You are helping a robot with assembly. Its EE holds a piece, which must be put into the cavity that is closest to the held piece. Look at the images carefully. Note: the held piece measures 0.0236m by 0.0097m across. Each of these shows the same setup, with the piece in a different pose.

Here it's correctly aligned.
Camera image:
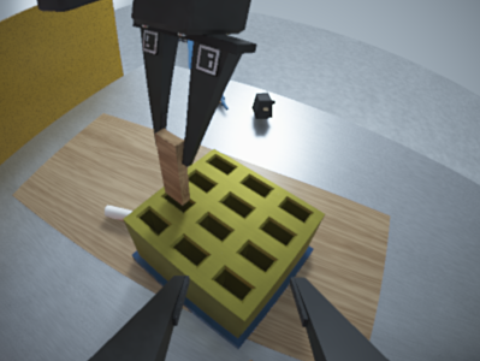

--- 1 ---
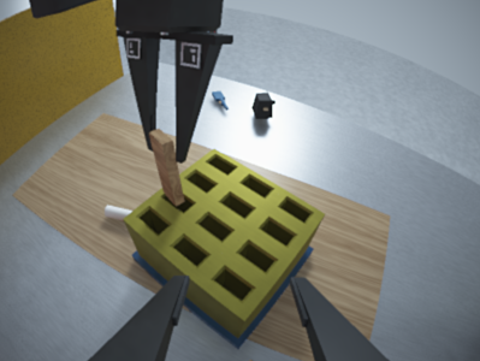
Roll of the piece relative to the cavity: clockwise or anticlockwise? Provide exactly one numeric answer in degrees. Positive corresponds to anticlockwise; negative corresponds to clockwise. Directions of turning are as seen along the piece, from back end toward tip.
-13

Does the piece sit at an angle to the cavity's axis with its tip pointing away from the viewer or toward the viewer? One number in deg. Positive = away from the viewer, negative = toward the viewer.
-5

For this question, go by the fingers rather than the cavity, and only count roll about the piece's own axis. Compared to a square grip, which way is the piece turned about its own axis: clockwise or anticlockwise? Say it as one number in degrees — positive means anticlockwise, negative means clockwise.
-19

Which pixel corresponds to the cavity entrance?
[178, 199]

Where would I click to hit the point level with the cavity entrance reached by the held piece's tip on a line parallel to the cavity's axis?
[173, 197]

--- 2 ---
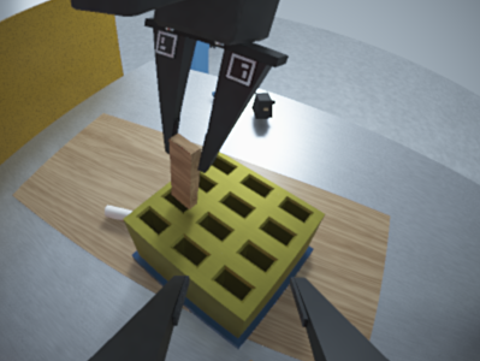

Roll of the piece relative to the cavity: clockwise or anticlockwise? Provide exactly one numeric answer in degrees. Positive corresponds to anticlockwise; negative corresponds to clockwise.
-1

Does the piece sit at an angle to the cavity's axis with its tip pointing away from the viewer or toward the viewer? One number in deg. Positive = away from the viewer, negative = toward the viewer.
4

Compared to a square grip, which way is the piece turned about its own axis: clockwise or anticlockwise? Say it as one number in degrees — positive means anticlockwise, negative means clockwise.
-10

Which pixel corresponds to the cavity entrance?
[178, 199]

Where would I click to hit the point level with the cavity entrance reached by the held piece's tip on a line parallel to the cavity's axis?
[184, 203]

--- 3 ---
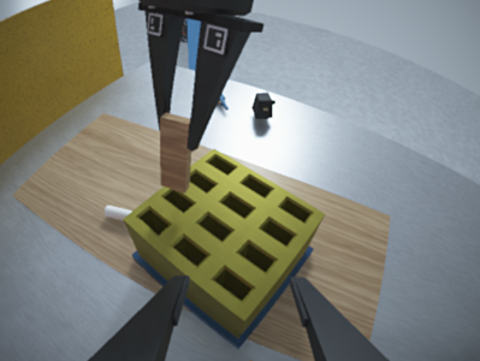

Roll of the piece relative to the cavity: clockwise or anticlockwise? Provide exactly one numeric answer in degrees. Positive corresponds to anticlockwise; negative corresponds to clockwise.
22

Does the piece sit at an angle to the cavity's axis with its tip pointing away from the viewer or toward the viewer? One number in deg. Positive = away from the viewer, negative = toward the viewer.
-5

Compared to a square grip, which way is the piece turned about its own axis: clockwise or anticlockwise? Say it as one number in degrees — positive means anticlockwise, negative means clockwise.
22

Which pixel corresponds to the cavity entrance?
[178, 199]

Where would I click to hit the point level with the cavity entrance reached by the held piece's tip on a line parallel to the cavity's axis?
[177, 199]

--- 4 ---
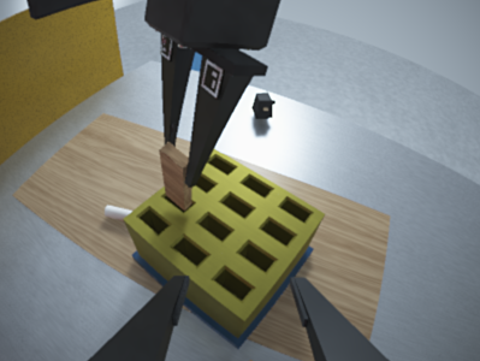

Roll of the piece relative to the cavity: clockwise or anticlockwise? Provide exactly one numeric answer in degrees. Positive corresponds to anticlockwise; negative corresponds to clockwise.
1

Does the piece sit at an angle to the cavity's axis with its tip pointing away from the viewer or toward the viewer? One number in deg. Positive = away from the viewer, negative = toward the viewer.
13

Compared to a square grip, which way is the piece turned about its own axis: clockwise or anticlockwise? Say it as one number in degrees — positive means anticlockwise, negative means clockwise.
18

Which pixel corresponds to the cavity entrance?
[178, 199]

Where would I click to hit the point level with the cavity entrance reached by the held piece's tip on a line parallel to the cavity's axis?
[179, 204]

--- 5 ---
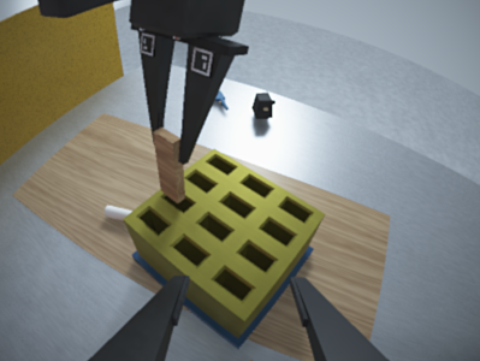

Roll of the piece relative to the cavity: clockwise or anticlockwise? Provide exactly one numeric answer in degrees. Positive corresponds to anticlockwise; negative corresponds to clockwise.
0

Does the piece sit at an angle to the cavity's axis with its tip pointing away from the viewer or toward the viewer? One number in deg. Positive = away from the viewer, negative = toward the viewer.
-2

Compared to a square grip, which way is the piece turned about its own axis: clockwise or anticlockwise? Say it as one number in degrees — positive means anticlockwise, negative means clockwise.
0

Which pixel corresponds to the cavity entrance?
[178, 199]

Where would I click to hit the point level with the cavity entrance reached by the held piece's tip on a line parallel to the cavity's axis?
[173, 195]

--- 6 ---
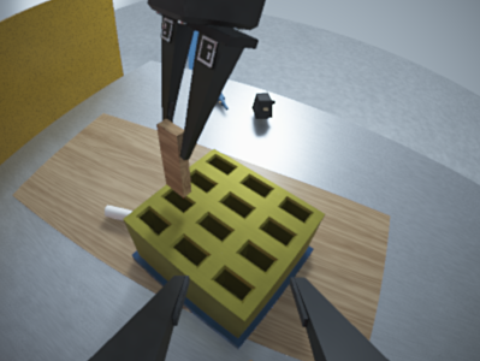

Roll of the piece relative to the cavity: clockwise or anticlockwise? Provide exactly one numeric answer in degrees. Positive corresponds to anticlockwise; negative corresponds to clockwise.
-1

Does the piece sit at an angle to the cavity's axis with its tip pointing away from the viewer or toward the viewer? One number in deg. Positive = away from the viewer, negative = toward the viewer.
0

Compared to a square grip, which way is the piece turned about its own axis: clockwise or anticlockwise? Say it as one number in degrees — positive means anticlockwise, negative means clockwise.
15

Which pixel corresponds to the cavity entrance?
[178, 199]

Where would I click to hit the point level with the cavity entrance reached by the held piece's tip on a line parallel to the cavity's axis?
[180, 197]

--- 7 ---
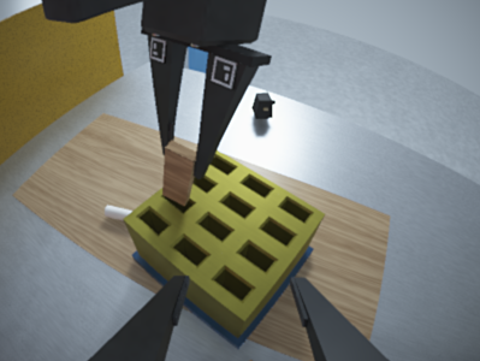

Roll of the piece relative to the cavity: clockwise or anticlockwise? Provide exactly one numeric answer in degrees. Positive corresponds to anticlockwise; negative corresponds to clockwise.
17

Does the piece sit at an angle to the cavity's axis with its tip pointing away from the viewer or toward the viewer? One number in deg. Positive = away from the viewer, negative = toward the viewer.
12

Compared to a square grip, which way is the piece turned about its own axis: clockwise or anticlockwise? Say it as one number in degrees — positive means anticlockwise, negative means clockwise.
17

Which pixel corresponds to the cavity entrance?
[178, 199]

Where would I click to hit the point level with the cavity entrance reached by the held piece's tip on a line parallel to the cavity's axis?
[176, 198]
